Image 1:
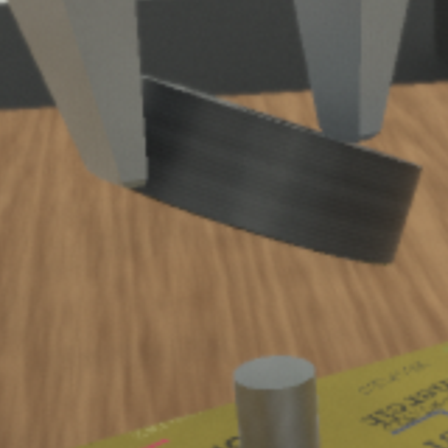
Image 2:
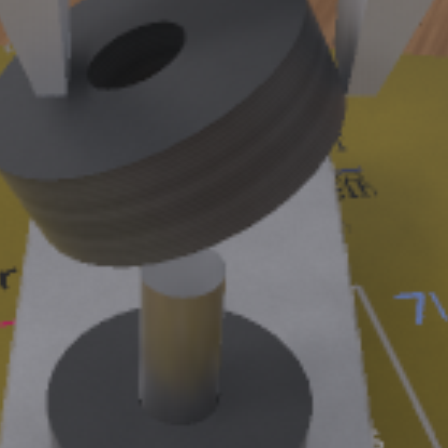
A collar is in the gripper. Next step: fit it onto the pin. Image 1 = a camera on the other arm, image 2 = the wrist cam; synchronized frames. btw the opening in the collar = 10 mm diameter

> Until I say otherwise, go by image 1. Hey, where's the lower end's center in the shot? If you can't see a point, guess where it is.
(253, 220)
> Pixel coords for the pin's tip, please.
(274, 372)
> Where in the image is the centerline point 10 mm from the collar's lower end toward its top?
(278, 134)
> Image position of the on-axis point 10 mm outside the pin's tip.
(267, 292)
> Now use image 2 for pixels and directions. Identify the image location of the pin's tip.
(182, 268)
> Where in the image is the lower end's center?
(186, 144)
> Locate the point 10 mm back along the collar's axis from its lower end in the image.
(142, 67)
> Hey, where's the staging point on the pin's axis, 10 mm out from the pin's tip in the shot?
(184, 196)
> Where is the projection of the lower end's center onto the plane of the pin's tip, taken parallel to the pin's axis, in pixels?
(182, 281)
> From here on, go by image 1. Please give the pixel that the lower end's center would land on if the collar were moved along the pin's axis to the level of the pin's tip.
(266, 366)
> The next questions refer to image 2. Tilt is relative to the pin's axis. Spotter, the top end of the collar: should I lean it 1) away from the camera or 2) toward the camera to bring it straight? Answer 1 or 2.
1
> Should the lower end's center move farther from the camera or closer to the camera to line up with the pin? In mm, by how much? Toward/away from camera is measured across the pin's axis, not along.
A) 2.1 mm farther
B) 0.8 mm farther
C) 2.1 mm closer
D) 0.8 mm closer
A
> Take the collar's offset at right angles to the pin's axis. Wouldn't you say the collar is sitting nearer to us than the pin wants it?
Yes
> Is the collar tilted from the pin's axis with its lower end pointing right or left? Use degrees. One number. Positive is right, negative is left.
+24.6
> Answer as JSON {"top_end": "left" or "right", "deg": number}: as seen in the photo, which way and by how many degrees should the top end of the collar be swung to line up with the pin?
{"top_end": "right", "deg": 24.6}
